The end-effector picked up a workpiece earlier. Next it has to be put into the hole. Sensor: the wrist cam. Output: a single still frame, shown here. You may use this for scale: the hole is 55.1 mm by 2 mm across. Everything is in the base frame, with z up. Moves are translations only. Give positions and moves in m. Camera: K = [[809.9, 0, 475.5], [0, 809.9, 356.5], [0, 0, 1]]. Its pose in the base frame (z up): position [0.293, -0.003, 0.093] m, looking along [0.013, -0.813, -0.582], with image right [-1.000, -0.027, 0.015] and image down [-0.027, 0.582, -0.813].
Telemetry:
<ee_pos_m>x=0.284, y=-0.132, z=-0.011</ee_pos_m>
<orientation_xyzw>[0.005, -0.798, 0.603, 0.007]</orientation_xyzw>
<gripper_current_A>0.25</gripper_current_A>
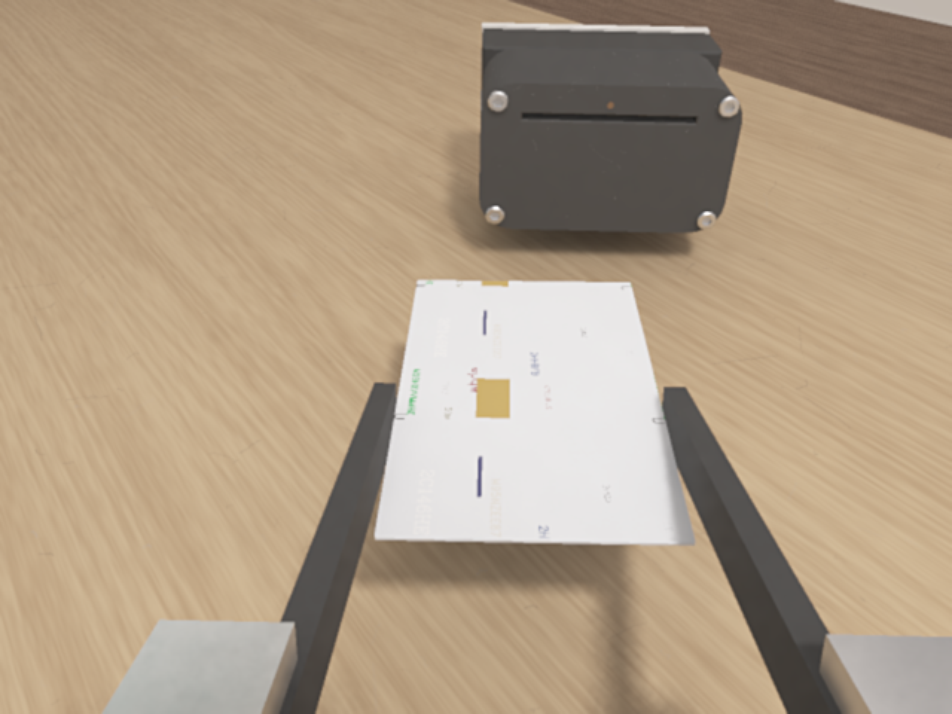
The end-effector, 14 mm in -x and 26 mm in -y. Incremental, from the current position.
x=-0.014, y=-0.026, z=0.000
